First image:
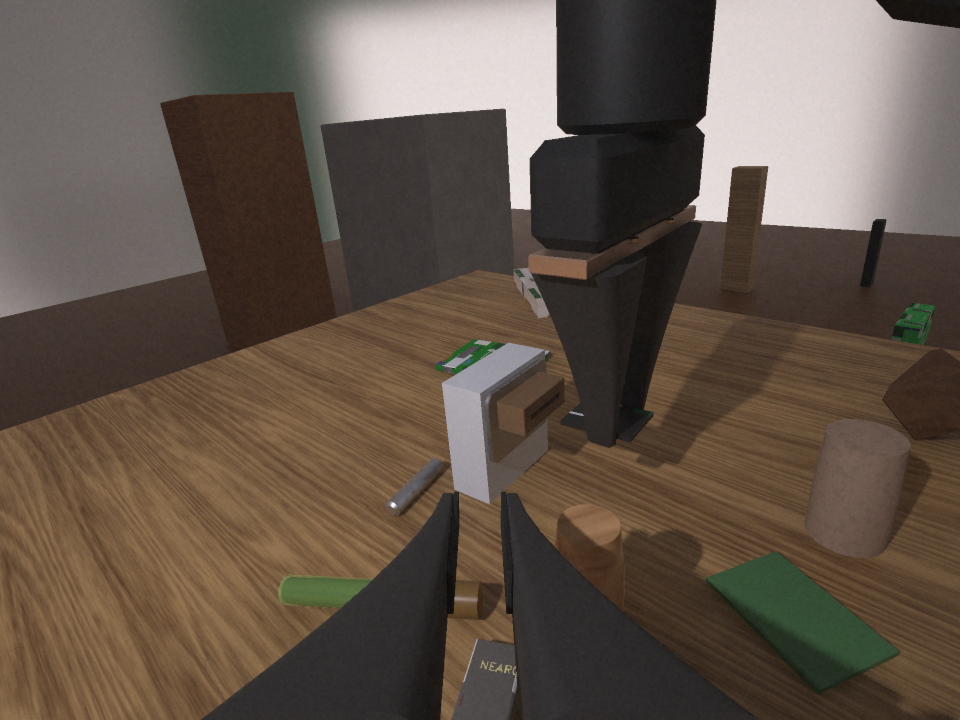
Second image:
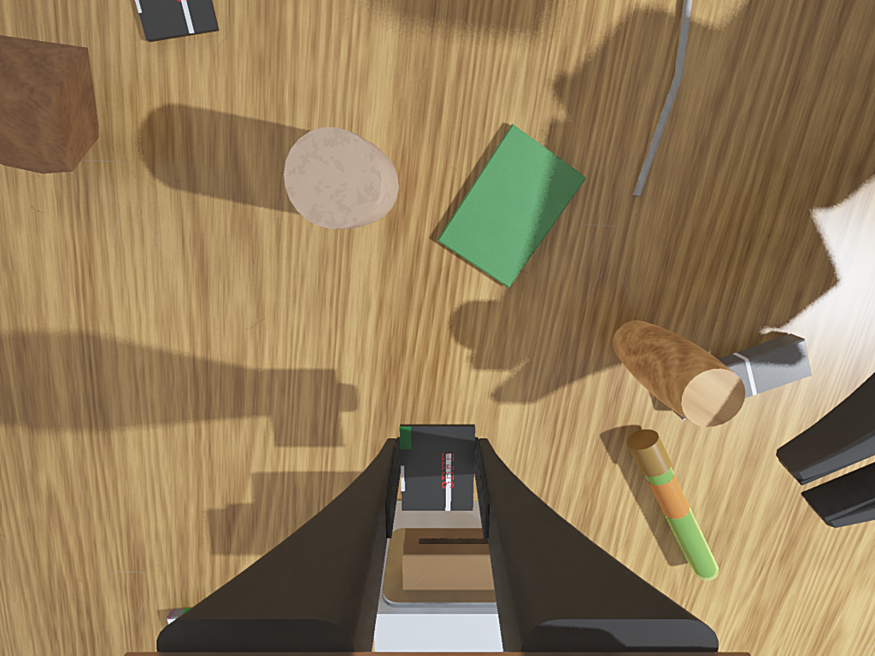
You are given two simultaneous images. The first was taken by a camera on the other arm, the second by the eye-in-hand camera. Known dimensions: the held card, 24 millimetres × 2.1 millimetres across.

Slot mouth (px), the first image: (545,405)
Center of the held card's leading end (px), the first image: (573,410)
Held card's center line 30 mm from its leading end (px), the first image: (638,425)
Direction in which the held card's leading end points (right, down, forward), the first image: [-0.79, -0.16, 0.59]
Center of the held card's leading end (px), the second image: (437,509)
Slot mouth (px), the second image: (455,540)
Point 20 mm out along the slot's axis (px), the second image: (456,489)
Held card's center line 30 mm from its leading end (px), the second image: (437,430)
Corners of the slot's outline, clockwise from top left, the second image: (419,538), (491,538), (492,543), (419,543)
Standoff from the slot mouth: 10.6 mm
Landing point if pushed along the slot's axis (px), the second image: (437,535)
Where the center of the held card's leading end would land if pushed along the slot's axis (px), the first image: (552,405)
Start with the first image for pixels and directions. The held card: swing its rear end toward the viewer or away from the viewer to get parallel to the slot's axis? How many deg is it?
Away, 1°
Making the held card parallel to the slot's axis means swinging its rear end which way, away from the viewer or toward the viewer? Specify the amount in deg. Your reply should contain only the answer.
Away, 1°
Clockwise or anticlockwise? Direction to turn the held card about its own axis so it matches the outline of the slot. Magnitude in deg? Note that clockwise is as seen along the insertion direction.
0°
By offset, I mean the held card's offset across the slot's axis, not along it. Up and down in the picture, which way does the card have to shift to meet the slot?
Down
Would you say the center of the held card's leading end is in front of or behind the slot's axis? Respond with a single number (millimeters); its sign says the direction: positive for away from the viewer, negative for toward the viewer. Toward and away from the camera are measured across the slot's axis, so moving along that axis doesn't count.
6.6
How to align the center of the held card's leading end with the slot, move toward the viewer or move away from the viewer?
Toward
